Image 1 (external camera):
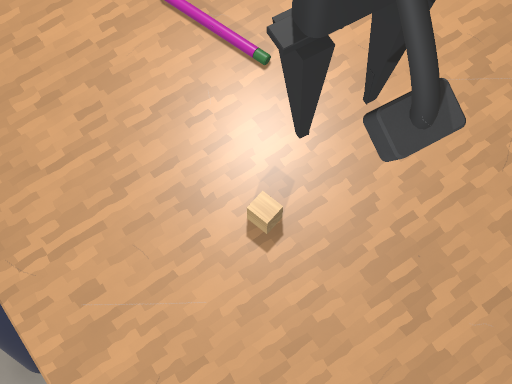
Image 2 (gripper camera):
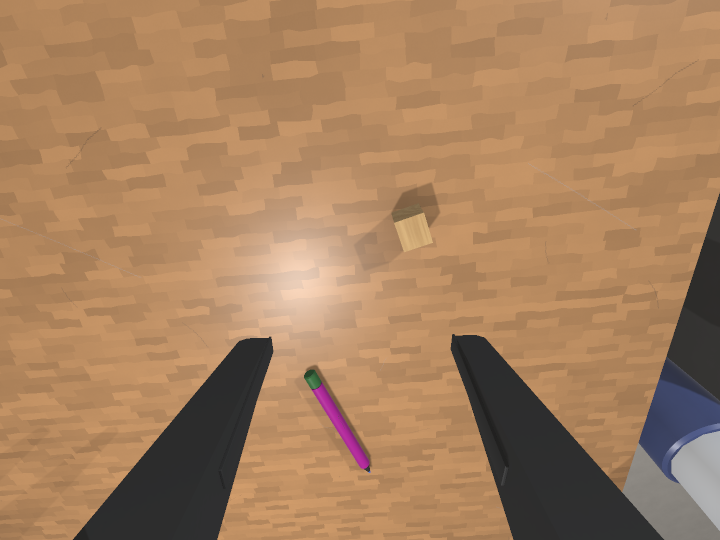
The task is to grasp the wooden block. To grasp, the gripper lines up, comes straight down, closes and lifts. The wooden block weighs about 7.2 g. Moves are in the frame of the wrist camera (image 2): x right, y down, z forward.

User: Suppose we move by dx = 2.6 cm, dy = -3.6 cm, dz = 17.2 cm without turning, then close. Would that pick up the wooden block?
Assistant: No.
